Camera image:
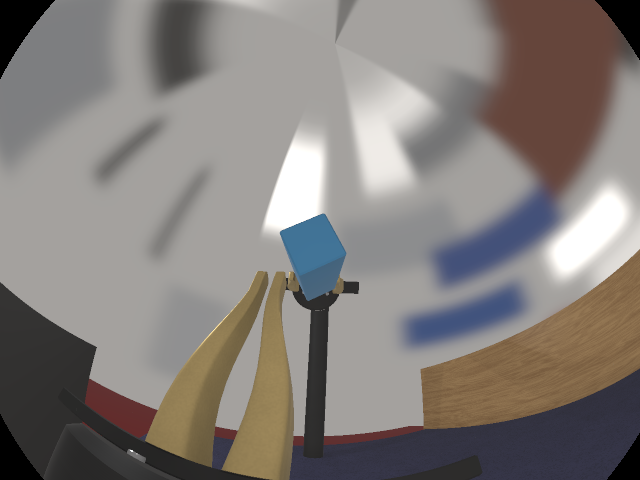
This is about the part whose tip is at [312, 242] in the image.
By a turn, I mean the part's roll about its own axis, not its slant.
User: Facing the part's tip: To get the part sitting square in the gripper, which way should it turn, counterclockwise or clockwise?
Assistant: clockwise
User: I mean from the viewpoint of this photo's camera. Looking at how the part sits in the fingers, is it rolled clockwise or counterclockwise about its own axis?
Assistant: counterclockwise
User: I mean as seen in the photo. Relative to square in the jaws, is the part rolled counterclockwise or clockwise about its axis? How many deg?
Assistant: 28° counterclockwise
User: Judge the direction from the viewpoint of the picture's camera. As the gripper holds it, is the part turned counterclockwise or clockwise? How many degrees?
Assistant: 28° counterclockwise
